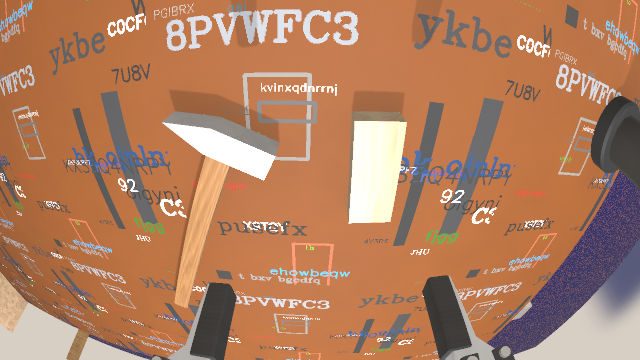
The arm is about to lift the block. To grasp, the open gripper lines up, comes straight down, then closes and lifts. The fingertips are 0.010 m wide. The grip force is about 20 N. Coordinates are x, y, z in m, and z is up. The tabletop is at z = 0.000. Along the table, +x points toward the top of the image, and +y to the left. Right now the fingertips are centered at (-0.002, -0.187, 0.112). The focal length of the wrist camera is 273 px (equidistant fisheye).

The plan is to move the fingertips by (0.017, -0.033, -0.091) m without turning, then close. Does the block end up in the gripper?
No.

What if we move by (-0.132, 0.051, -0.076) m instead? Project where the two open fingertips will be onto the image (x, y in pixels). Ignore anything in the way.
(231, 295) and (316, 298)

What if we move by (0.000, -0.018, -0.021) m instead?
(277, 258) and (445, 249)

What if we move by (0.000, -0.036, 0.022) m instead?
(312, 340) and (505, 313)

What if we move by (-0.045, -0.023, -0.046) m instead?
(296, 271) and (421, 264)

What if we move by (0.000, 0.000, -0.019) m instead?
(241, 259) and (414, 254)

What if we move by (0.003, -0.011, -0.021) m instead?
(262, 253) and (434, 245)

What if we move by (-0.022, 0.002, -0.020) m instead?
(247, 282) and (401, 278)
